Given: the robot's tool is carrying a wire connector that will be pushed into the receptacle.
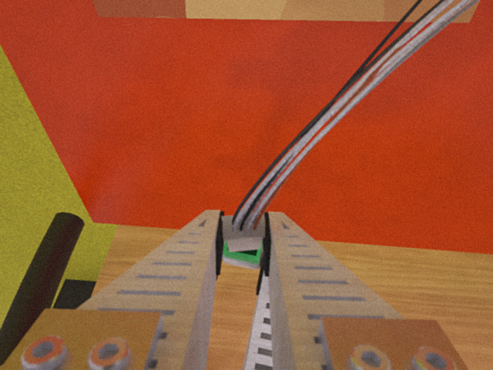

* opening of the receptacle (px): (243, 244)
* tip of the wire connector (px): (243, 241)
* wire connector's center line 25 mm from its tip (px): (243, 227)
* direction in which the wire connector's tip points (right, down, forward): [-0.01, 0.33, 0.94]
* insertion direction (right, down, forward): [-0.01, 0.33, 0.94]
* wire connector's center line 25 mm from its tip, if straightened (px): (243, 227)
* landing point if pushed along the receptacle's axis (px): (243, 243)
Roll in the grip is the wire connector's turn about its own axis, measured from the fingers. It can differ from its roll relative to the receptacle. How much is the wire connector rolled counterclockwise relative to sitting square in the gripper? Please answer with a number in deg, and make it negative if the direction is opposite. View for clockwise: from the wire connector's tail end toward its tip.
7
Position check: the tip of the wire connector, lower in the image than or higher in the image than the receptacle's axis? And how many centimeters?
higher, 0.01 cm
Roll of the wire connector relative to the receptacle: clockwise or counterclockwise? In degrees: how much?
counterclockwise, 18°
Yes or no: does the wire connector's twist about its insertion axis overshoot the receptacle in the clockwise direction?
No
